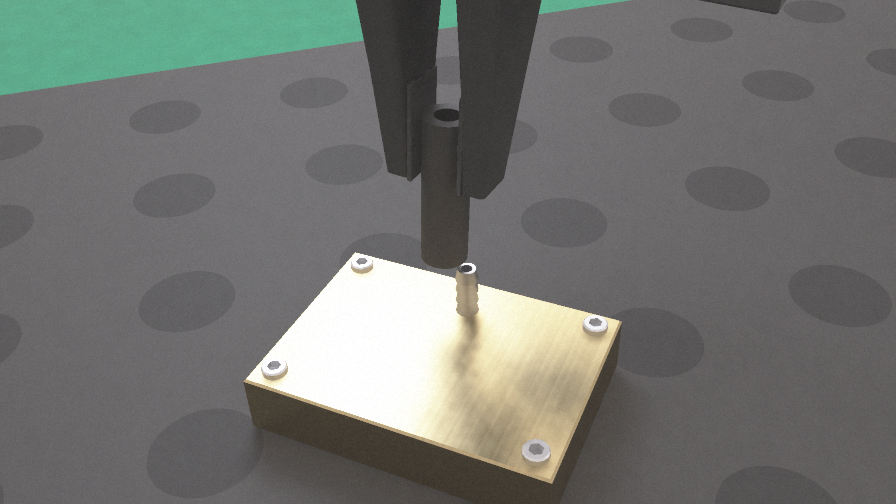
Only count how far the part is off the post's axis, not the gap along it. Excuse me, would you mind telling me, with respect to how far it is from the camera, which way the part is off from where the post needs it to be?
Too far from the camera

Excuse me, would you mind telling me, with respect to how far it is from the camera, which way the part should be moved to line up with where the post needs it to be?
Nearer the camera

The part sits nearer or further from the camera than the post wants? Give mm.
Further, 1.2 mm.

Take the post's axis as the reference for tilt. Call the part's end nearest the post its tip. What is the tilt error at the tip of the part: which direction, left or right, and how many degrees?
Left, 3°

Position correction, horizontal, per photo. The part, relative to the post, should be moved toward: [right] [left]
Right
